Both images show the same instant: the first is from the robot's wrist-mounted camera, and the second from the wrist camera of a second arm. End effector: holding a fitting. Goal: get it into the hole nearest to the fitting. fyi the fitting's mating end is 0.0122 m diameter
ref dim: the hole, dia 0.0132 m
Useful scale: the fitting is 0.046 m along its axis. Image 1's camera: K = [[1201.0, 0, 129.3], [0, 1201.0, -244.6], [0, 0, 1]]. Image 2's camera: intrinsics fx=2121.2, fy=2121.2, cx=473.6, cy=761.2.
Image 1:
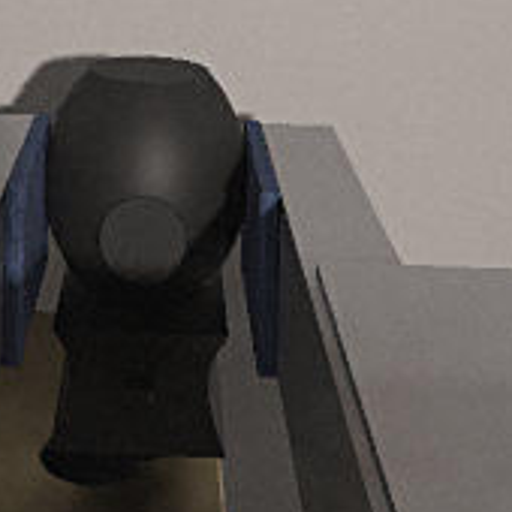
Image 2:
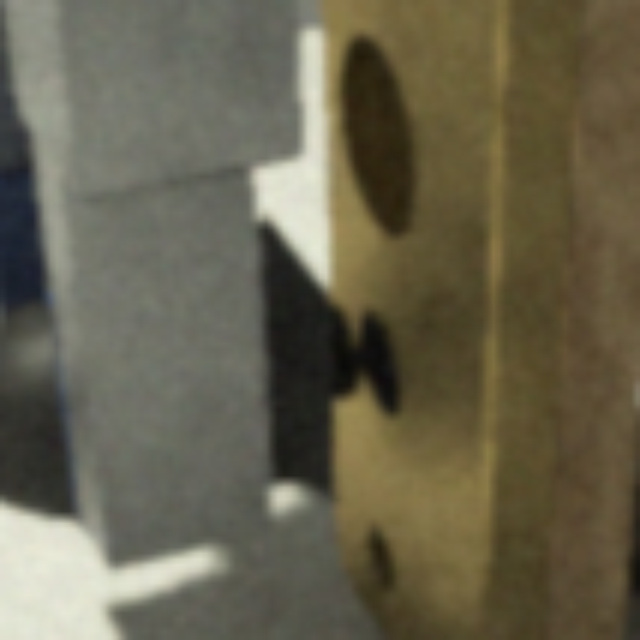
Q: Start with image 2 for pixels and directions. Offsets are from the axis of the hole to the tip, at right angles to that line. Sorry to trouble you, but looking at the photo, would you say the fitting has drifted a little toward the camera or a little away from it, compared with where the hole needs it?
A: away
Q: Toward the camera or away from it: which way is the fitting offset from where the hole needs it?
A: Away
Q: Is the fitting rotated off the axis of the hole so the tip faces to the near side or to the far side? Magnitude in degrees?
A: 0 degrees
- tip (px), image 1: (138, 436)
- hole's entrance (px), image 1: (92, 455)
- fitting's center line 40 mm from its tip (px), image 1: (147, 118)
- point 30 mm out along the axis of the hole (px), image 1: (99, 215)
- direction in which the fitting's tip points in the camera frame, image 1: [-0.03, 1.00, -0.04]
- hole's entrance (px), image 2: (379, 364)
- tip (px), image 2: (343, 349)
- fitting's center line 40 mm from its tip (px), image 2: (27, 422)
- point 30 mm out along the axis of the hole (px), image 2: (143, 419)
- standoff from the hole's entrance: 2 mm
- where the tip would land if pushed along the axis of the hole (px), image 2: (361, 344)
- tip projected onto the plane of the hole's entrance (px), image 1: (138, 455)
